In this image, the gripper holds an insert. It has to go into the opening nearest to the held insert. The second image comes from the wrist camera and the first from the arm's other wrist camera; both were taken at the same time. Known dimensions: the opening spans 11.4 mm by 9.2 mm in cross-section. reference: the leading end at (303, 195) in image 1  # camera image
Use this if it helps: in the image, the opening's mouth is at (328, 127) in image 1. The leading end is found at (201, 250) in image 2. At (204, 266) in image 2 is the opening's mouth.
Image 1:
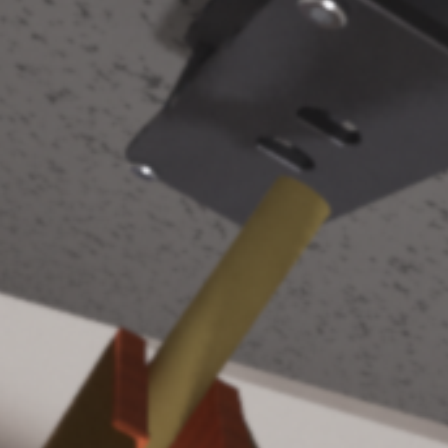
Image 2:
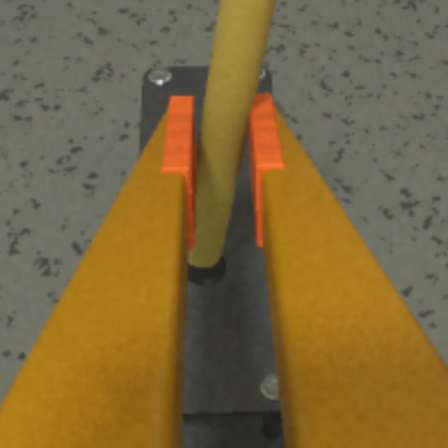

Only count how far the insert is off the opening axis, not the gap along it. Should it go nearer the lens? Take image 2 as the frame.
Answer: No

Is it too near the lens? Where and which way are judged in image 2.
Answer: Yes
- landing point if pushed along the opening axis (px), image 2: (203, 278)
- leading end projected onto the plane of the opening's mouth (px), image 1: (338, 122)
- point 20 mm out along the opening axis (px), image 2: (201, 223)
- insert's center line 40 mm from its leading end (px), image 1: (159, 402)

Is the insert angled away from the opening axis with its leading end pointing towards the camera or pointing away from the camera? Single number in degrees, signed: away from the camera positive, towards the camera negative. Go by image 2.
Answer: -2

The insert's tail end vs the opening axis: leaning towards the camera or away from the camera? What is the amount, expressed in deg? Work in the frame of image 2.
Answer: away, 2 degrees
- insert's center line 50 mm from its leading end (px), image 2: (227, 110)
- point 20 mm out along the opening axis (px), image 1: (277, 233)

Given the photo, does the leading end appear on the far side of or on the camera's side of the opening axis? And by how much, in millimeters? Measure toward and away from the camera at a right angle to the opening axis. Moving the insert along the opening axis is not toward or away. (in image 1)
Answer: camera's side, 3 mm

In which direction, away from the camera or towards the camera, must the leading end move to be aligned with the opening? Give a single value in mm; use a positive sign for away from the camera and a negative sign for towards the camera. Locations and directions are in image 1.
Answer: +3
